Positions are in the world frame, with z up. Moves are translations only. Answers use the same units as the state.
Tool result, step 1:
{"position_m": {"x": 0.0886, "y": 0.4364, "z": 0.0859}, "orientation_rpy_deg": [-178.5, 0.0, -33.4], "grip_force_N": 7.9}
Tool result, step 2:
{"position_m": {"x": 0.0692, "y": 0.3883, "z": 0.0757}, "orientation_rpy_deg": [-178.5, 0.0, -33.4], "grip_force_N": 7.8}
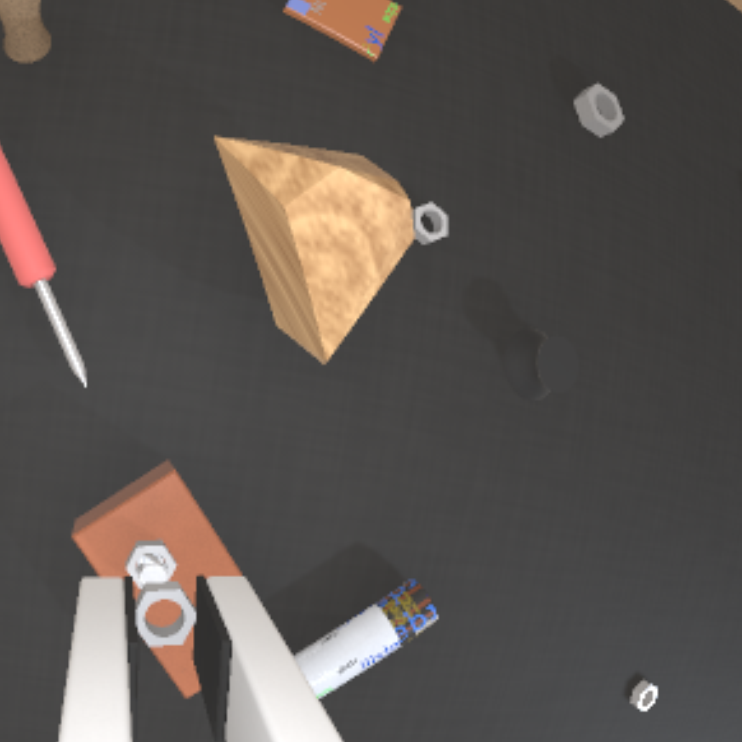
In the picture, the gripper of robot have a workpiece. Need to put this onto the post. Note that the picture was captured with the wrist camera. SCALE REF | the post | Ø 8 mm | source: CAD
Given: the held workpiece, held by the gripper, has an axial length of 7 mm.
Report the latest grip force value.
7.8 N

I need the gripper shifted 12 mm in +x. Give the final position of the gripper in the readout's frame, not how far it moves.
{"x": 0.0812, "y": 0.3883, "z": 0.0757}
